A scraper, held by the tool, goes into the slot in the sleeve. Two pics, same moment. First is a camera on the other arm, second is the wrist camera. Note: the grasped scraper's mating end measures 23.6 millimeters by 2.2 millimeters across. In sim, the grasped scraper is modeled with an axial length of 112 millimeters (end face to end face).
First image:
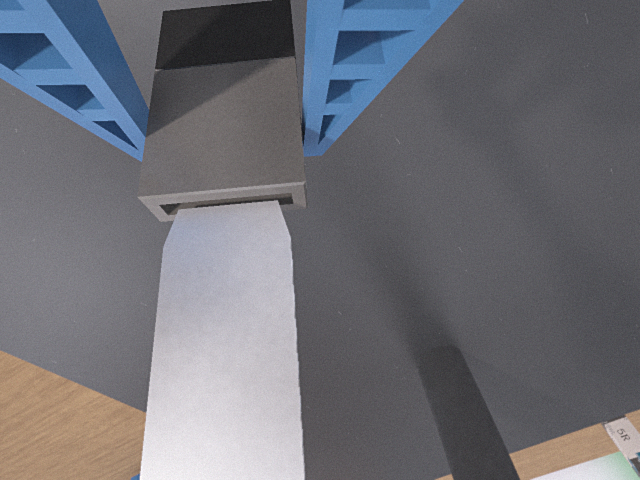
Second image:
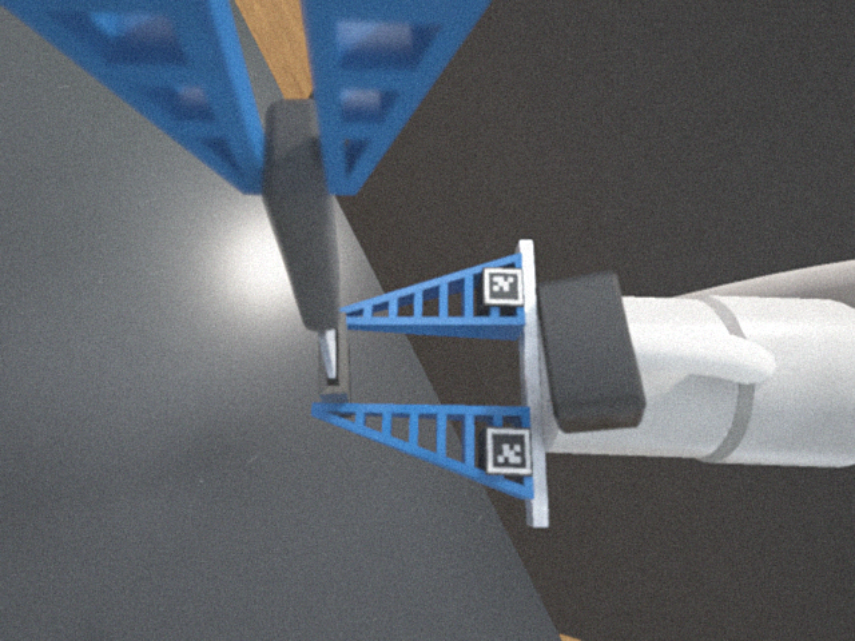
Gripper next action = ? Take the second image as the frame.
It's lined up and straight, so push it straight in.
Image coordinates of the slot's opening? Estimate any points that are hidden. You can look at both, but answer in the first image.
(227,204)
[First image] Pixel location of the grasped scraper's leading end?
(228,206)
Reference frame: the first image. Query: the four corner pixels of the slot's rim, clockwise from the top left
(158,204), (291,192), (293,203), (167,215)
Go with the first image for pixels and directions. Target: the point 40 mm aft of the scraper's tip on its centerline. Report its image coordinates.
(224,437)
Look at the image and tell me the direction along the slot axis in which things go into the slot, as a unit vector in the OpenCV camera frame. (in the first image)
[-0.08, -0.91, 0.42]
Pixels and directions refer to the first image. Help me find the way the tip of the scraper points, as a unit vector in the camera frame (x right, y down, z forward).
[-0.08, -0.90, 0.42]
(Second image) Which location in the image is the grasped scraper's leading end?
(333,351)
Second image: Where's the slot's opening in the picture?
(332,351)
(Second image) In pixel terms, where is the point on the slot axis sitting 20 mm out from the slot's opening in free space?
(328,334)
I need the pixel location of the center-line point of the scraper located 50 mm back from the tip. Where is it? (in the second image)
(322,299)
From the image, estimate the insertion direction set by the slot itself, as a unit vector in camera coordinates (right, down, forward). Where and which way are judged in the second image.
[-0.09, 0.36, 0.93]
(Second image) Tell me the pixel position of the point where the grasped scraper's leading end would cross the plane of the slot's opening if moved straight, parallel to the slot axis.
(333,352)
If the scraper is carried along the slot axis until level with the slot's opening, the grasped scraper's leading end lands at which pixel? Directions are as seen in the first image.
(228,203)
